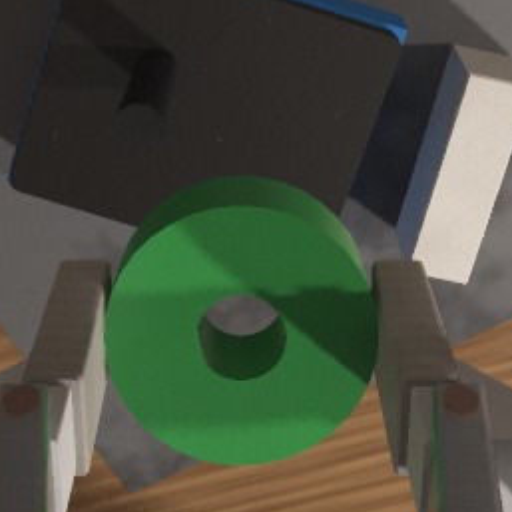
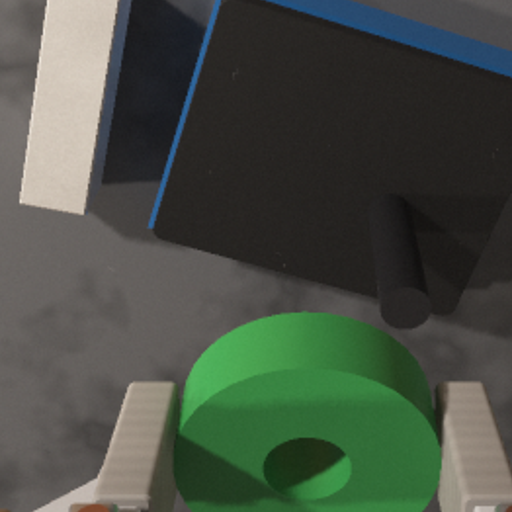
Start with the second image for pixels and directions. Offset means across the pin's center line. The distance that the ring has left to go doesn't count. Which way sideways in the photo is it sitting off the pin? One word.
left
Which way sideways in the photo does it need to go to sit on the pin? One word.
right
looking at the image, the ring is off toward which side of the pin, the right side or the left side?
the left side
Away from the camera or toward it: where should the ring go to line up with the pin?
Away from it
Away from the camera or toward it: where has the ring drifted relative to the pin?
Toward it
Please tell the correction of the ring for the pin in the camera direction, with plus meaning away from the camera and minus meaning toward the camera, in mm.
+14.6 mm
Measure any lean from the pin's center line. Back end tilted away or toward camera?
away
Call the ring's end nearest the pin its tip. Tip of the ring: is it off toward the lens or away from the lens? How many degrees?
Toward the lens, 3.5°
